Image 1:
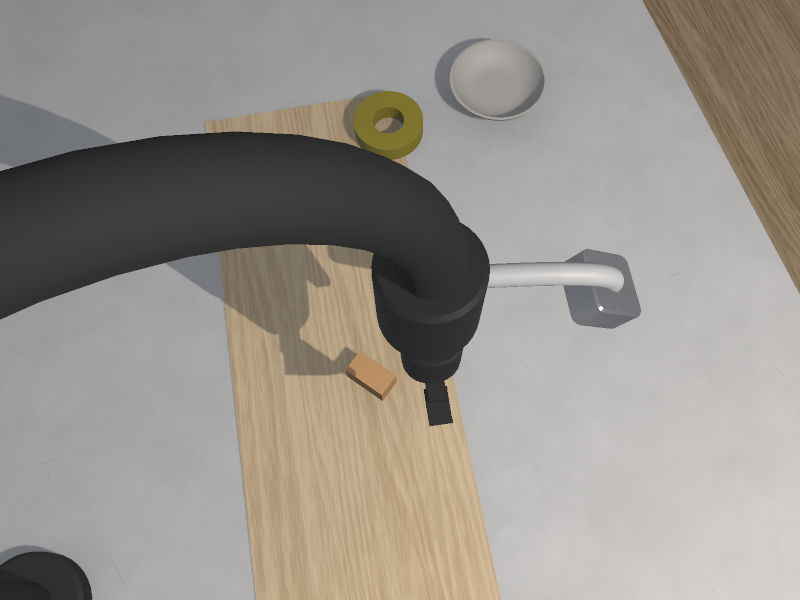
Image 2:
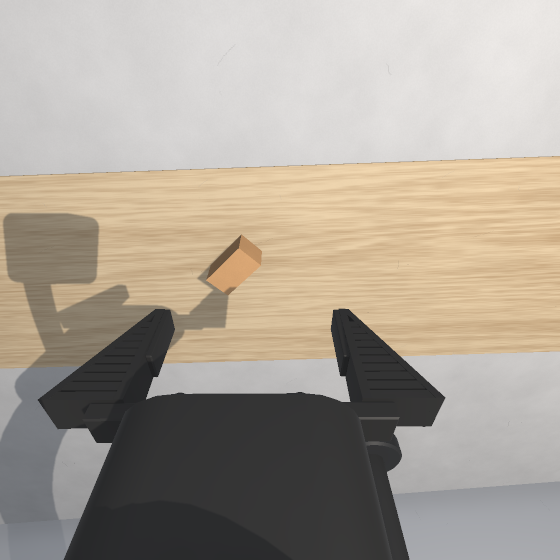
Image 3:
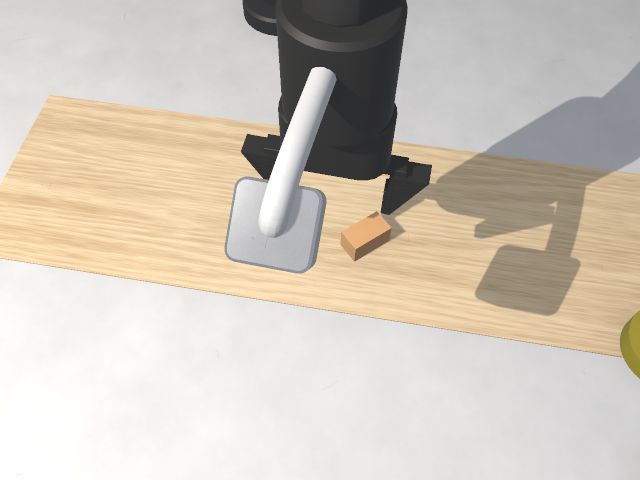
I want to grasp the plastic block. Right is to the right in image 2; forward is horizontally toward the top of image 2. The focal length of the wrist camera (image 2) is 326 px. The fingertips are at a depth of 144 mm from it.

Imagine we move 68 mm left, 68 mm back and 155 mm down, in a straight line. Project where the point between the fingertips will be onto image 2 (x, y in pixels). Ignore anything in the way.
[193, 263]

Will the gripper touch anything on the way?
Yes.

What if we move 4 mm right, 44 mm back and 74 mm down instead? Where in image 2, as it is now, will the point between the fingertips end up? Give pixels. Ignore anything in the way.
[267, 295]

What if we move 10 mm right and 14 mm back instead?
[275, 341]
